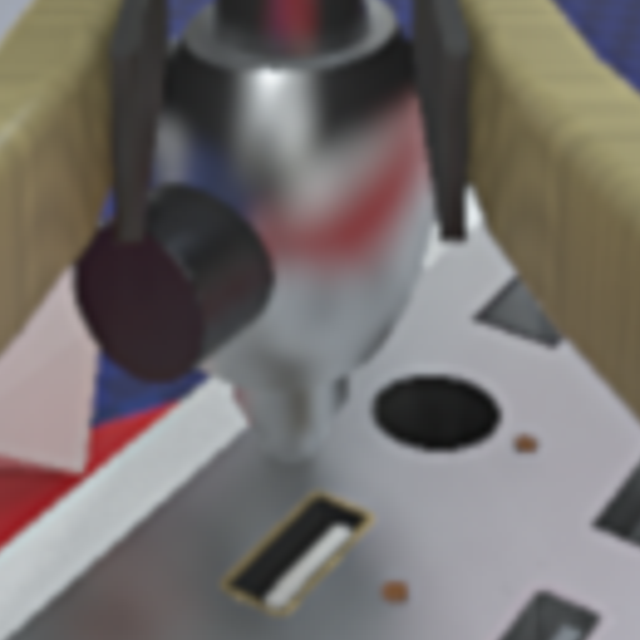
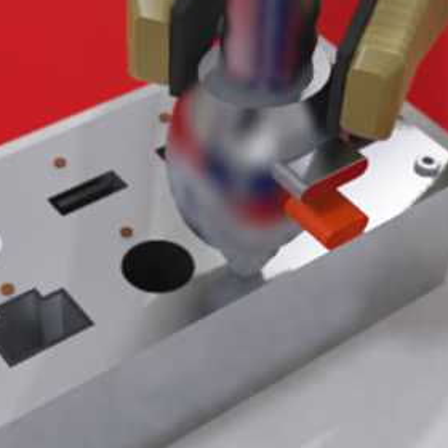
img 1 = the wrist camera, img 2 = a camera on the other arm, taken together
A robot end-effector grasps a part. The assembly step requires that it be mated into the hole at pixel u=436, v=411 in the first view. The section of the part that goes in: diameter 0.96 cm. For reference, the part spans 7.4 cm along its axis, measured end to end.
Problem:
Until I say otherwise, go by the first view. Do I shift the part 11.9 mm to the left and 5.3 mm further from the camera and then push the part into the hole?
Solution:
No. That move goes the wrong way. Move the part 11.9 mm to the right and 5.3 mm further from the camera. Then push it straight in.
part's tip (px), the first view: (290, 445)
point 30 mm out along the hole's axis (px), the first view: (442, 78)
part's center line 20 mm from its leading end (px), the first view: (290, 220)
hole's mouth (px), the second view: (157, 265)
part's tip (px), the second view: (246, 265)
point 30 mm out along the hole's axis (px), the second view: (161, 107)
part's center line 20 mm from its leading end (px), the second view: (255, 165)
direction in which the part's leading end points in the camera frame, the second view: [-0.05, 0.71, 0.70]
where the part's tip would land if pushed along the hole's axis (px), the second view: (245, 266)
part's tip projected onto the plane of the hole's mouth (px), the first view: (290, 447)
